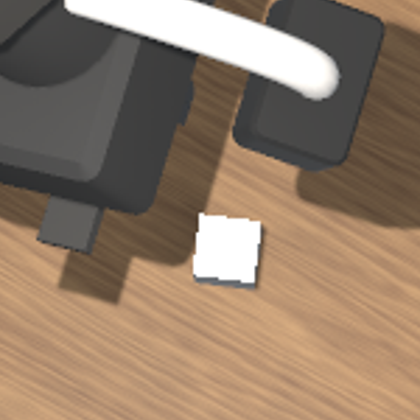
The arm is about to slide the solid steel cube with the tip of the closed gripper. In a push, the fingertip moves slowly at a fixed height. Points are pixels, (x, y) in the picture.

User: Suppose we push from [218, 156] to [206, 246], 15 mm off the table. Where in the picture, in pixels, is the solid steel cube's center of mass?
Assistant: [227, 252]

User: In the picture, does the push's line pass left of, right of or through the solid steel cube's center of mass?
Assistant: Left of it

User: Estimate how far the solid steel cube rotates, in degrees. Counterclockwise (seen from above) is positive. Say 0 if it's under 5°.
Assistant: 44
